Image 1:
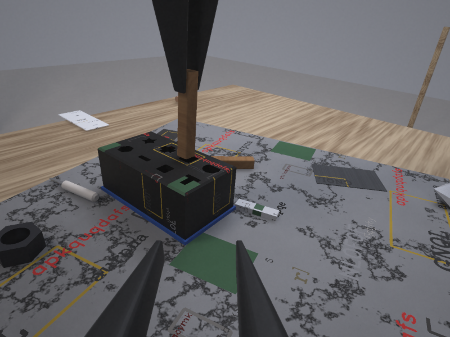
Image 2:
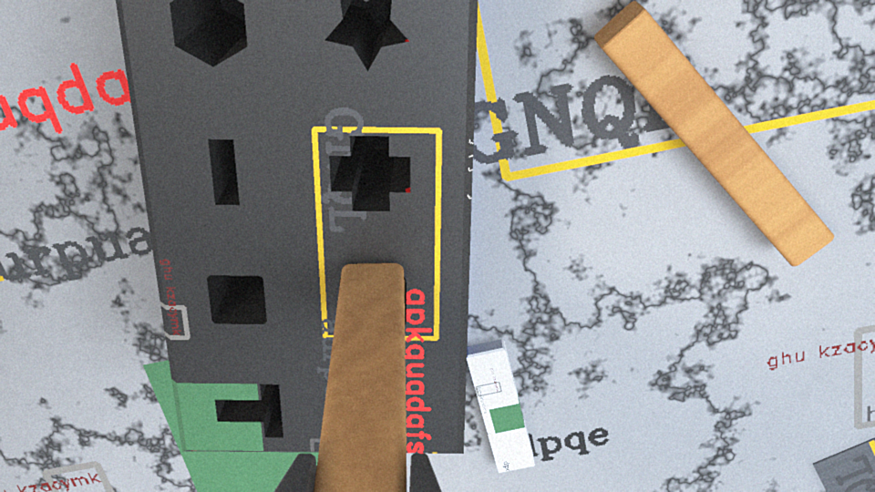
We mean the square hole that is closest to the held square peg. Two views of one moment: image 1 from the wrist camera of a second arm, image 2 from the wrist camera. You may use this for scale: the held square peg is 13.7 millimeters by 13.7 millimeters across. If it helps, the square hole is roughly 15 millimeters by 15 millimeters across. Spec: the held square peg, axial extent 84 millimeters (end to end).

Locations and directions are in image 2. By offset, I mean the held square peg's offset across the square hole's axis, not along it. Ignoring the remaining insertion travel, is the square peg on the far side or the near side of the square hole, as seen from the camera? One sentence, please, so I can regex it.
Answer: It is on the near side.
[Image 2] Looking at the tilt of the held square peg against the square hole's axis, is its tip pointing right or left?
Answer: left
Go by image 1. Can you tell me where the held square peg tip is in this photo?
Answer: (186, 155)
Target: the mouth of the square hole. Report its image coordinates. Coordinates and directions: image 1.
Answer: (188, 158)
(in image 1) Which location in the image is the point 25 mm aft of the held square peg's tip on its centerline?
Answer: (186, 132)
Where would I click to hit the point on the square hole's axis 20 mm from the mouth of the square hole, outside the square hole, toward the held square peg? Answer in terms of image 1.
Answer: (188, 140)
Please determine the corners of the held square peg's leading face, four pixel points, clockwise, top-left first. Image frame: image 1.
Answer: (176, 155), (185, 151), (195, 155), (186, 159)
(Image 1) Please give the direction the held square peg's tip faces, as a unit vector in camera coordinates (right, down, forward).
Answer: [-0.08, 0.89, 0.44]
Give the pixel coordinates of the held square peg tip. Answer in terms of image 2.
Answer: (373, 290)
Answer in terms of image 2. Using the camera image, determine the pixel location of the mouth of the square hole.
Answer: (373, 301)
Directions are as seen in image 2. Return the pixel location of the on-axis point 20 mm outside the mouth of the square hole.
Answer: (366, 349)
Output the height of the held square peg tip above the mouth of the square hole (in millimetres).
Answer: 1.6
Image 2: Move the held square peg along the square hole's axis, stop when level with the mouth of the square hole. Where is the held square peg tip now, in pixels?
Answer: (373, 286)
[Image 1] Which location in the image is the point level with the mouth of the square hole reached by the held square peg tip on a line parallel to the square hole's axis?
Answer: (186, 157)
